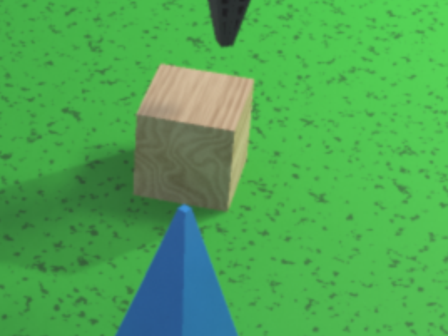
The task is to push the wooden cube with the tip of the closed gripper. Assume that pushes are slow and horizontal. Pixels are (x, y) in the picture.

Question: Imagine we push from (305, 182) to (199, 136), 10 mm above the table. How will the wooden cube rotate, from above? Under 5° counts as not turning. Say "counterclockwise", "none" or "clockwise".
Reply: counterclockwise

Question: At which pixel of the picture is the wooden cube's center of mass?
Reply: (193, 136)
